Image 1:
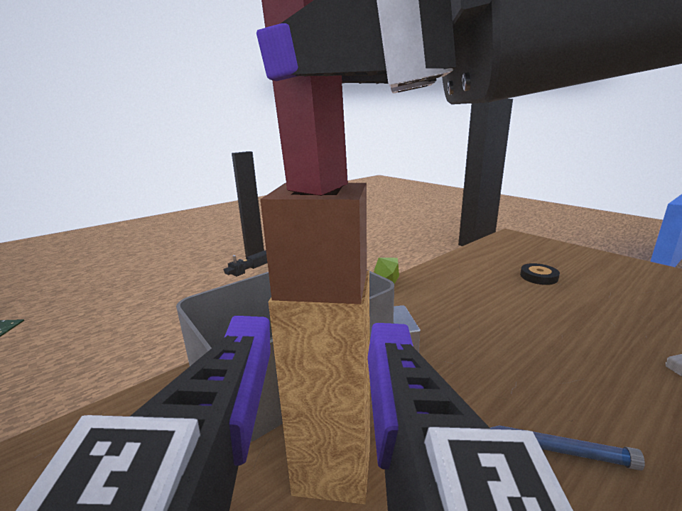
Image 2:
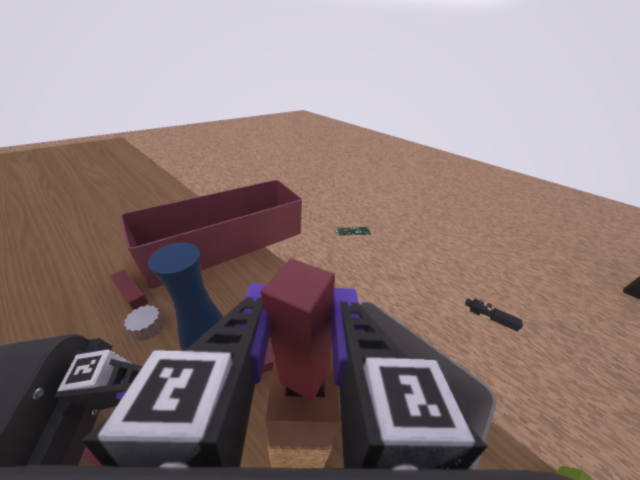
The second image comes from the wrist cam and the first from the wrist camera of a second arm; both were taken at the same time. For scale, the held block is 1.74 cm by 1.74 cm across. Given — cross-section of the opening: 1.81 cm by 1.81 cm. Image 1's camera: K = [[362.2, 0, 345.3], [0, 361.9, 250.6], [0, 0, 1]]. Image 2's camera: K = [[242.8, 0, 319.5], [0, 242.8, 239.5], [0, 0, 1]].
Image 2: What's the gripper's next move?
Tilt the held block's tail end 5° right, pivoting on its lower end. Roll it 27° counterclockwise, as seen from its tail end. Then guide it straight in.

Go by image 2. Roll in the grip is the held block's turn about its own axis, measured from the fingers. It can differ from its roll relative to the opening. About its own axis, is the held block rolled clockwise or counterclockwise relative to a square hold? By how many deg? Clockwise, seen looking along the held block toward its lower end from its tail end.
clockwise, 27°
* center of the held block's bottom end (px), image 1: [318, 187]
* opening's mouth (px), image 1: [318, 190]
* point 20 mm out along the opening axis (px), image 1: [315, 138]
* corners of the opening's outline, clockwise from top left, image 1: [290, 194], [301, 185], [343, 185], [336, 195]
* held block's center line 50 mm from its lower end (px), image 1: [304, 45]
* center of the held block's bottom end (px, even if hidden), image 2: [305, 374]
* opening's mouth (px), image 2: [305, 375]
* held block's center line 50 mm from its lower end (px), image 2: [301, 309]
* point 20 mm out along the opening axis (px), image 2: [307, 355]
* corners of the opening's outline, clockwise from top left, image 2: [288, 356], [324, 357], [324, 397], [284, 396]
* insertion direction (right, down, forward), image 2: [-0.08, 0.78, 0.62]
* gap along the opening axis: 1 mm
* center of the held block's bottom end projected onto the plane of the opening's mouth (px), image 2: [305, 375]
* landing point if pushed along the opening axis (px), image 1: [318, 190]

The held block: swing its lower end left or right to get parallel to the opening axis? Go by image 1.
left

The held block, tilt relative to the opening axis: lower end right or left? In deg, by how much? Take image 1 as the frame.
right, 2°
